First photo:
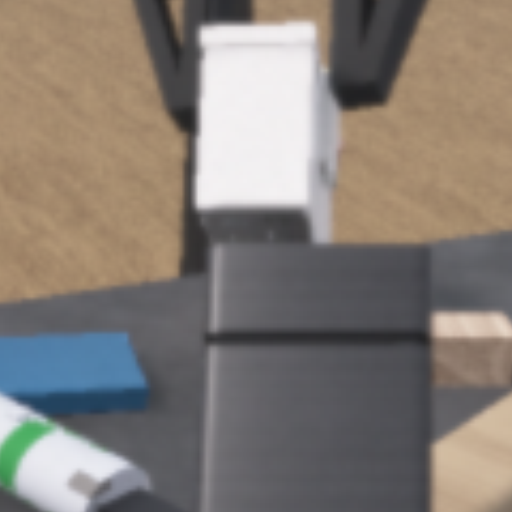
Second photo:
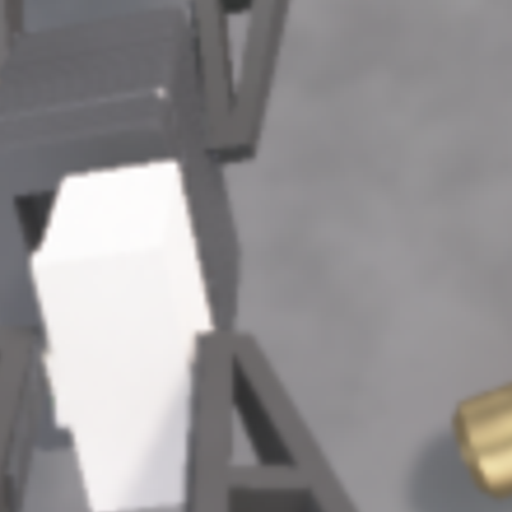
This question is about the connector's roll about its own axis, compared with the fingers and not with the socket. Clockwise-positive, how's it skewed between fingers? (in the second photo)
-11°

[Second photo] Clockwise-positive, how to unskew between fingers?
+11°

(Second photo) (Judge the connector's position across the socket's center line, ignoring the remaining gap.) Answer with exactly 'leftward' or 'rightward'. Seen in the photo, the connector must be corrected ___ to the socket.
leftward

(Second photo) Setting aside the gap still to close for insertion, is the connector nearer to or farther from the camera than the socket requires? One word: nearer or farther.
nearer
